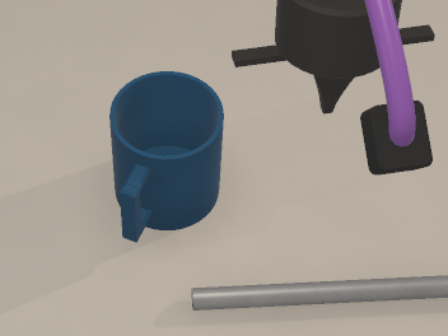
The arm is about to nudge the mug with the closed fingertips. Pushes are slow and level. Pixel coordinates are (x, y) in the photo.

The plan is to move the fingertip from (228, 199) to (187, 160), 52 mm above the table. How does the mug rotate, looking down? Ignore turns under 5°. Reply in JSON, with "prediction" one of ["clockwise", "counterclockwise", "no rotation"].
{"prediction": "counterclockwise"}
